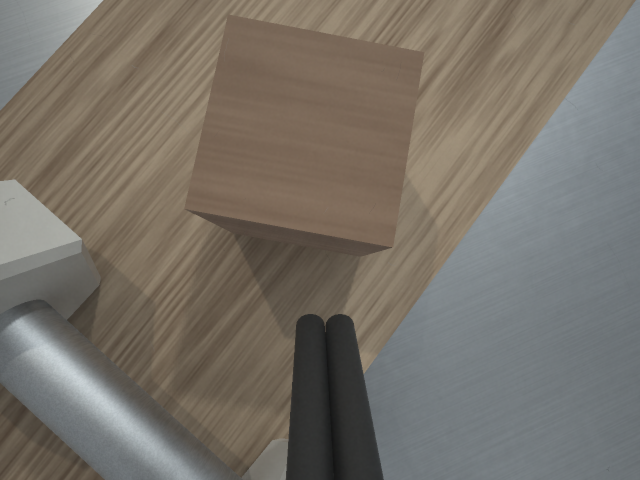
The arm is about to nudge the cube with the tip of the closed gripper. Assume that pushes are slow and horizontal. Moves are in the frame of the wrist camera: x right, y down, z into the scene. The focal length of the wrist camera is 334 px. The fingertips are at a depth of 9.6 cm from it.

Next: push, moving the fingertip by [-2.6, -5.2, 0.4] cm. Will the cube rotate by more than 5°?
Yes.
